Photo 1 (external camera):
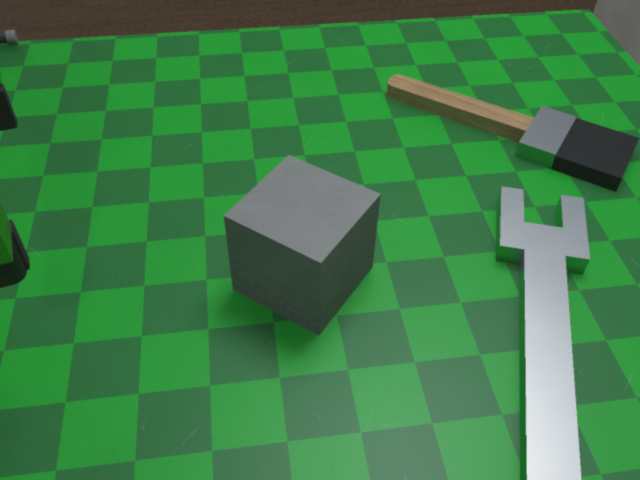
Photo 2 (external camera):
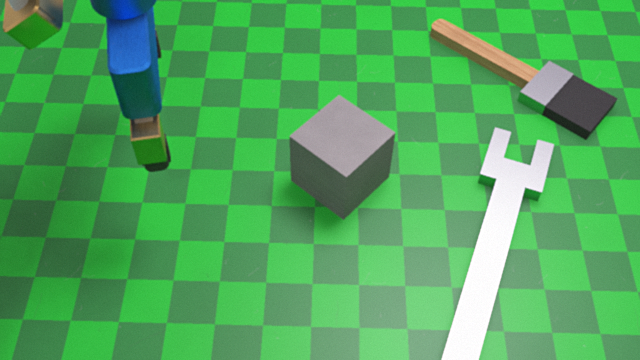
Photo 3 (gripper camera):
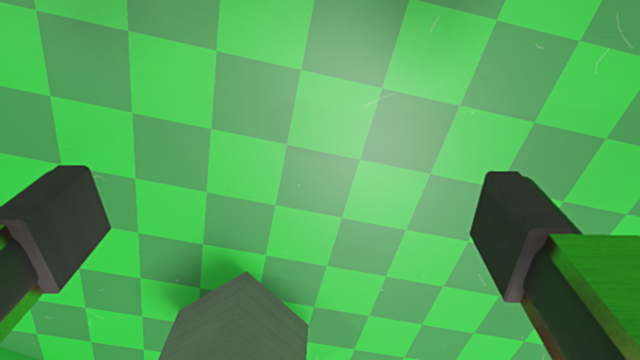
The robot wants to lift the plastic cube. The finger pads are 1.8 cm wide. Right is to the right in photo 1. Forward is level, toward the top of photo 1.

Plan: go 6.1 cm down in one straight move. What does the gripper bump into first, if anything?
Nothing
